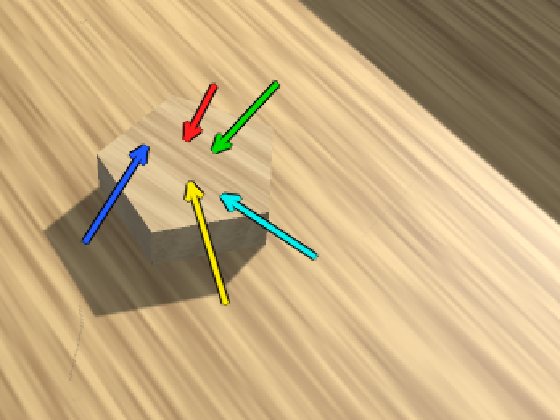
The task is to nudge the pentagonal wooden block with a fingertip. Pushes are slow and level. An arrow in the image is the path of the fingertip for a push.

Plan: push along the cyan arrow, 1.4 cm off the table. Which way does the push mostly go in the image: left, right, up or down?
left

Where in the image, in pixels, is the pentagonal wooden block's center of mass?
(192, 178)

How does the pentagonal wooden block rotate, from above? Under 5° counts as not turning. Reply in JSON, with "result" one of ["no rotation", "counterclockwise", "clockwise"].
{"result": "no rotation"}
